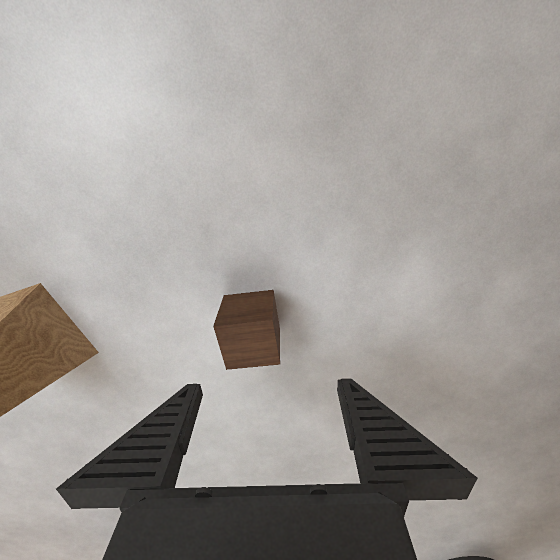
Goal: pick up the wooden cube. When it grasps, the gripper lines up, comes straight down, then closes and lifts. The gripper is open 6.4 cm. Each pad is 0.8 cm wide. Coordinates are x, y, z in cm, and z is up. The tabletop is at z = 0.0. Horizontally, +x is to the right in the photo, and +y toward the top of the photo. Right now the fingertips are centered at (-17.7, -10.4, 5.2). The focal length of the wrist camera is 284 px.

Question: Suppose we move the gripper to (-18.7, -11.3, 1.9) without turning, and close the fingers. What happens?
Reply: It's held firmly, and lifts cleanly.
